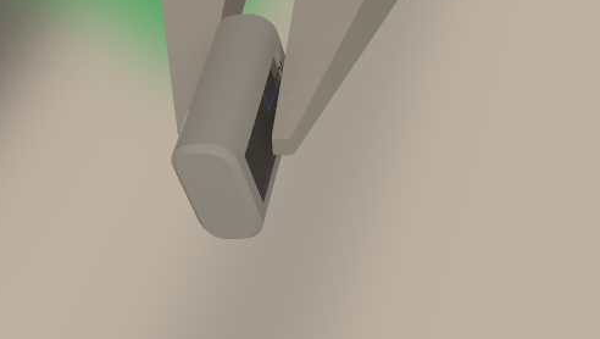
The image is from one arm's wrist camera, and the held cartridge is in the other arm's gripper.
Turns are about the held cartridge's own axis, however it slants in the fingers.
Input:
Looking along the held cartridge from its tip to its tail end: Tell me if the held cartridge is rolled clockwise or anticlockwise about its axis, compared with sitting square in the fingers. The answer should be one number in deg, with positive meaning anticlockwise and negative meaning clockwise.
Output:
12
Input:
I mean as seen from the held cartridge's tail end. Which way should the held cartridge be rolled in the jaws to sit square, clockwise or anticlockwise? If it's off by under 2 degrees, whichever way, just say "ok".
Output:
anticlockwise
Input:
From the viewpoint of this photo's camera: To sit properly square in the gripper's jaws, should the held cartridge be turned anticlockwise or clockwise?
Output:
clockwise
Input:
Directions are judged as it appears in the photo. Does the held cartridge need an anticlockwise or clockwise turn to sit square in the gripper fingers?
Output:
clockwise
